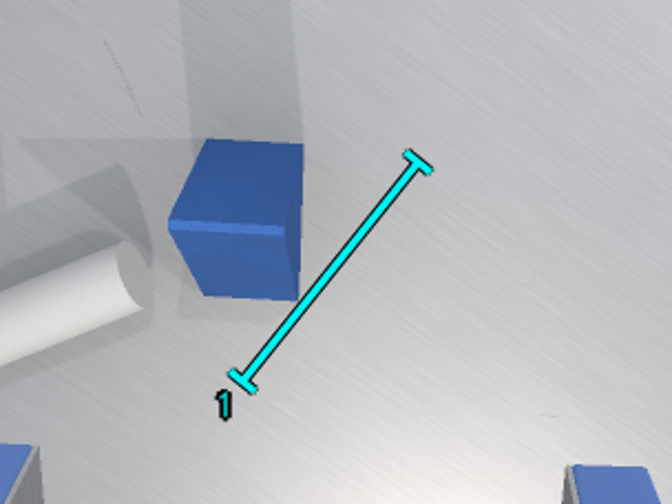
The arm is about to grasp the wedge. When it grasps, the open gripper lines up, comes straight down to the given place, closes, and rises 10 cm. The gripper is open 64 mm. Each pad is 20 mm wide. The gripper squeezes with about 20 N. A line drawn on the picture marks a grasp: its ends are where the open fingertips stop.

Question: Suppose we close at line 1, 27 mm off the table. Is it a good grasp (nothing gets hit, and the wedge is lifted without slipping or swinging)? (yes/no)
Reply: no
